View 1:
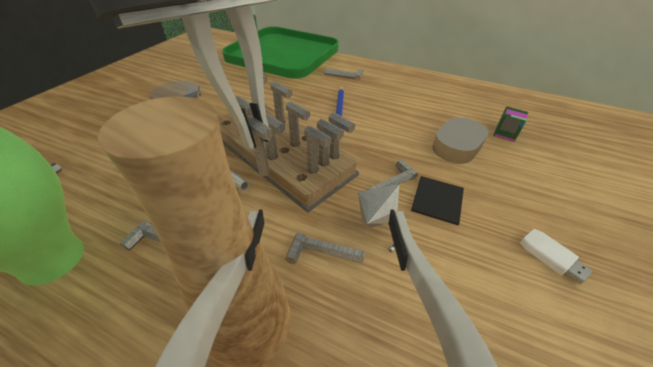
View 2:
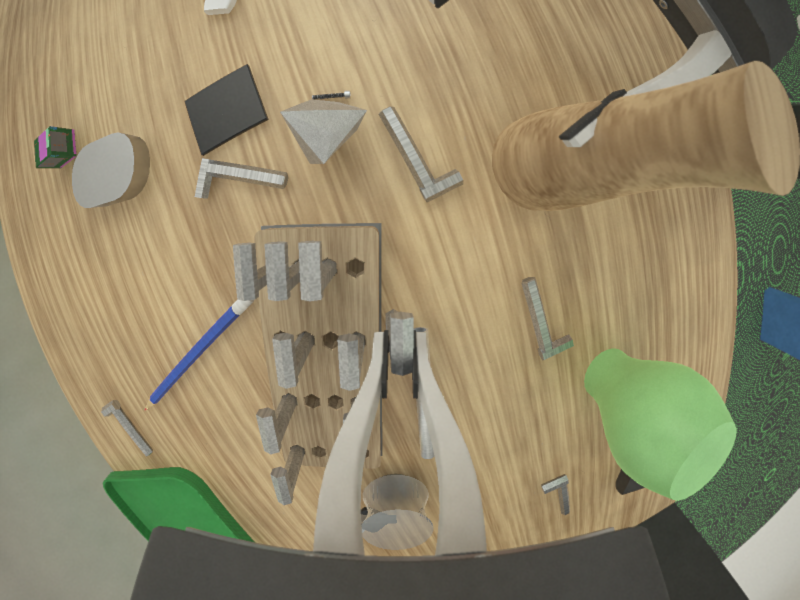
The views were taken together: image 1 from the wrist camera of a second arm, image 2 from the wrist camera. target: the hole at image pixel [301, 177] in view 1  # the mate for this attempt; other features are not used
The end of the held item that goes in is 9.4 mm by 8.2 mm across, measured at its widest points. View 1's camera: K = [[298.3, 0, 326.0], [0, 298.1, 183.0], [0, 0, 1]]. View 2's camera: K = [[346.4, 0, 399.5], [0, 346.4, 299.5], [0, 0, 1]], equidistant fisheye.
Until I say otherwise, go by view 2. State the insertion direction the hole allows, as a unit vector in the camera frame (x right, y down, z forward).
[-0.04, -0.27, 0.96]
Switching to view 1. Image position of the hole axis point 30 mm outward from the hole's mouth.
(299, 149)
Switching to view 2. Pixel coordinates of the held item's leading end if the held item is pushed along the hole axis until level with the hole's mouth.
(393, 317)
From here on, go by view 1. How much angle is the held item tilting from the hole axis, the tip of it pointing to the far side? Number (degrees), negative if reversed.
1
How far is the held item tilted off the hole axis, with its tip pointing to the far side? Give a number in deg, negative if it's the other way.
1
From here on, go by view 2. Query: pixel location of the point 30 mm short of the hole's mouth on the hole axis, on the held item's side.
(348, 281)
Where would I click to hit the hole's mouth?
(355, 268)
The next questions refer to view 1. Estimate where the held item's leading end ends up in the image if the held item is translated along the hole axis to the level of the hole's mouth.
(264, 173)
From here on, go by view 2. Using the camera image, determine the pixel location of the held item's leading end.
(393, 317)
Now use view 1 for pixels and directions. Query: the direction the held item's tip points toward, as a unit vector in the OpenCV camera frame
[0.01, 0.69, 0.72]
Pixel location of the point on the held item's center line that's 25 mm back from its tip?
(259, 150)
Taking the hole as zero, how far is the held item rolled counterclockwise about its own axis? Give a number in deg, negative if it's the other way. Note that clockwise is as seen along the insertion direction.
1
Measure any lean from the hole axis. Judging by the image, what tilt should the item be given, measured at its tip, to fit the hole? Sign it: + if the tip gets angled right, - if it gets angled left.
-2°
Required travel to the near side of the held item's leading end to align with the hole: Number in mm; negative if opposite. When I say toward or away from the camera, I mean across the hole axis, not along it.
10
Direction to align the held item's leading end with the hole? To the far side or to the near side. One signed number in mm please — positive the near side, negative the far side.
10
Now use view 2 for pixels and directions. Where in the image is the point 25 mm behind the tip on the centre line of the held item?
(396, 335)
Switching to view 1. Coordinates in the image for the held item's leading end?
(264, 173)
